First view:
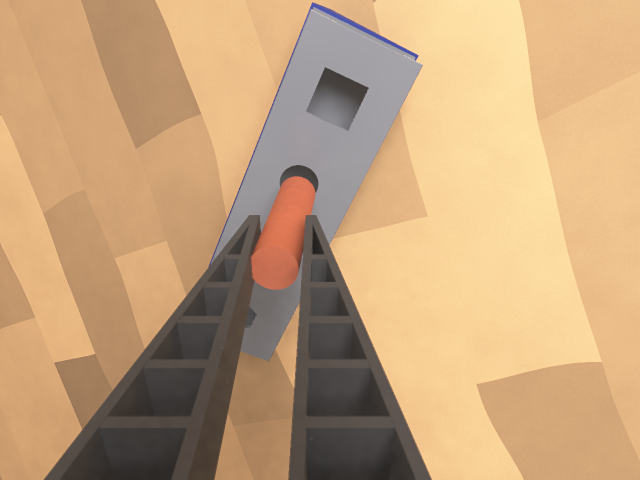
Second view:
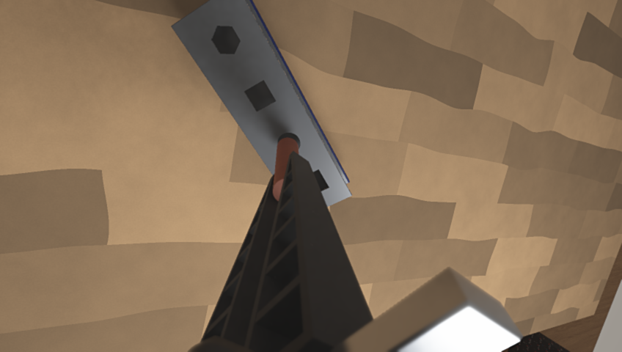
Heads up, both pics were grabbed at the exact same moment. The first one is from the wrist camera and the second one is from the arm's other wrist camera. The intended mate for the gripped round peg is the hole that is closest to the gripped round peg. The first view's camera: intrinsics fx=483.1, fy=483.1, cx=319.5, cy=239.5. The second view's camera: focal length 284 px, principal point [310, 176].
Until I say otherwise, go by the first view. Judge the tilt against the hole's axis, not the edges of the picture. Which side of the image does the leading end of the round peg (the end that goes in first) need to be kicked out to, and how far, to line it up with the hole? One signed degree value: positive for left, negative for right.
2°
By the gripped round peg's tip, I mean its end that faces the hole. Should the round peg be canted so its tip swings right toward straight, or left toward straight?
Left
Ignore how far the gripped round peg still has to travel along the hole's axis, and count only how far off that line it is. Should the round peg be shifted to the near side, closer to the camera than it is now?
Yes
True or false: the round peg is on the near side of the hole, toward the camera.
False
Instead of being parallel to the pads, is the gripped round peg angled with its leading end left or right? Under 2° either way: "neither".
Right
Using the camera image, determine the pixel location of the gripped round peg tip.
[297, 193]
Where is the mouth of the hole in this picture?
[299, 183]
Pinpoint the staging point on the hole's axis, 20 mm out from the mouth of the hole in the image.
[295, 202]
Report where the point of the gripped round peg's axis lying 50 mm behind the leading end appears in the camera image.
[279, 251]
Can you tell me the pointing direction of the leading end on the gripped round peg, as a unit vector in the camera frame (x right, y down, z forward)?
[0.07, -0.45, 0.89]
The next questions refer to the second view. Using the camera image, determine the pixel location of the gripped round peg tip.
[287, 147]
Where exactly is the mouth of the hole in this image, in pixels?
[288, 143]
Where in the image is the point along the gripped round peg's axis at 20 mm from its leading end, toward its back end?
[287, 159]
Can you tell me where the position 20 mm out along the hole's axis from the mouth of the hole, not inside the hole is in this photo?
[287, 154]
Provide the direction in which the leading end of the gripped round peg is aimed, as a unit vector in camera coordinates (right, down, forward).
[-0.07, -0.45, 0.89]
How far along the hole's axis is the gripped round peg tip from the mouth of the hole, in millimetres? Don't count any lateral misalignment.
9.3 mm
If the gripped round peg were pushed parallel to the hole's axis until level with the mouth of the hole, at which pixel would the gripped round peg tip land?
[288, 142]
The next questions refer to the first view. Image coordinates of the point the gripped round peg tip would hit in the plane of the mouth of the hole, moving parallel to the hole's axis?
[298, 185]
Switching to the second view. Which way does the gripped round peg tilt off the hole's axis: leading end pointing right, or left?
Left
